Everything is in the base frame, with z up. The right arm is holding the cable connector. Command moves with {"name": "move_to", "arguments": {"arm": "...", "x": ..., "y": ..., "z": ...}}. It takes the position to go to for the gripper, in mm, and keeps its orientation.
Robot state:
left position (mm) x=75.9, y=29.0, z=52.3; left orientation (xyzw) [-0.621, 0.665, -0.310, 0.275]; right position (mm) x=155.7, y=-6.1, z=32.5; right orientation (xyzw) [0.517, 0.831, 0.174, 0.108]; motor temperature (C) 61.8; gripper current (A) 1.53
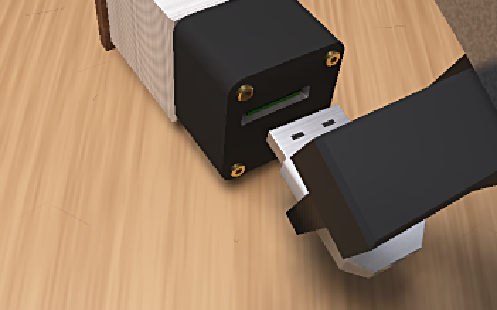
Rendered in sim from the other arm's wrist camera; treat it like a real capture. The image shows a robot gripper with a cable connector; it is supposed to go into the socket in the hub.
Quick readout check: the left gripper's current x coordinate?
75.9 mm

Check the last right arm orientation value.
[0.517, 0.831, 0.174, 0.108]
